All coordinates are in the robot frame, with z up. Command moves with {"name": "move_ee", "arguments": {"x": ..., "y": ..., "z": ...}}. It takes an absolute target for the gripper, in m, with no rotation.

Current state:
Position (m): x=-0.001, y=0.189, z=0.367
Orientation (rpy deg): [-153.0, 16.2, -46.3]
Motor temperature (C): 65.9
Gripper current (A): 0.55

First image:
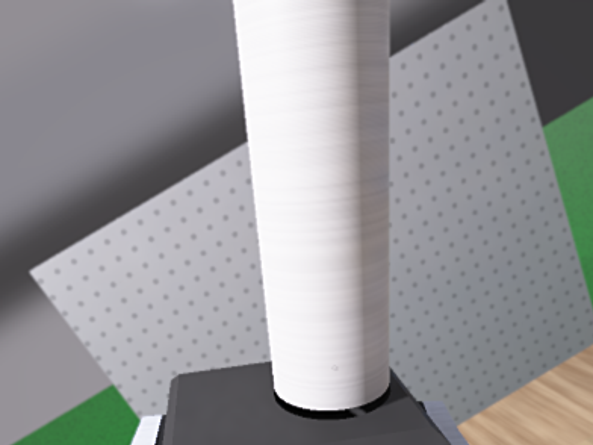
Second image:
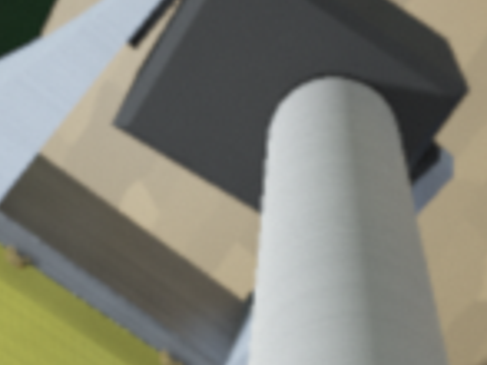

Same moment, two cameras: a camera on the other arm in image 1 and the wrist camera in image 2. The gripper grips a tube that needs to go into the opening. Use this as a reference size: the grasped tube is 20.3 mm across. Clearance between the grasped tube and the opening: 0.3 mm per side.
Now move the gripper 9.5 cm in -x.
{"name": "move_ee", "arguments": {"x": -0.096, "y": 0.189, "z": 0.367}}
